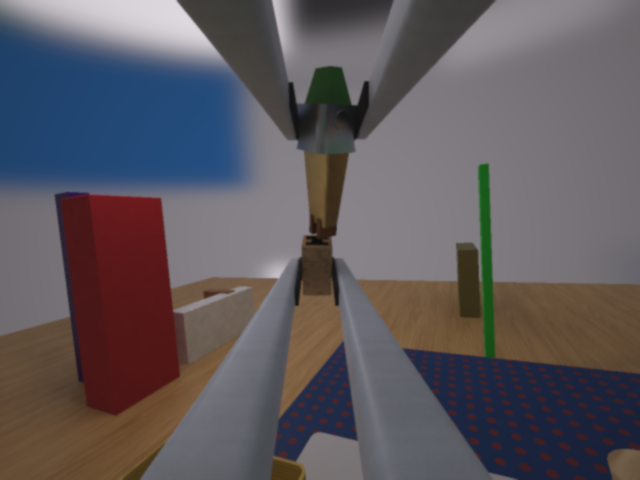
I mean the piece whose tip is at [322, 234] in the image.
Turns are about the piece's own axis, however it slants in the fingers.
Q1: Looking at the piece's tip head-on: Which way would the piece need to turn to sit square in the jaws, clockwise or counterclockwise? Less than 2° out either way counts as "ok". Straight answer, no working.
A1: Counterclockwise
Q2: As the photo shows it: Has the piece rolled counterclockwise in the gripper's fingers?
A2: Yes
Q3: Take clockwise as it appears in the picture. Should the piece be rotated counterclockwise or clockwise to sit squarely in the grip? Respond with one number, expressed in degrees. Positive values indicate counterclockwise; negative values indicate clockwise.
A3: -31
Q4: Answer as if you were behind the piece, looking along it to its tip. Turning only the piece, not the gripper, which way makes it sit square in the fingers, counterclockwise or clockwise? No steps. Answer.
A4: Clockwise
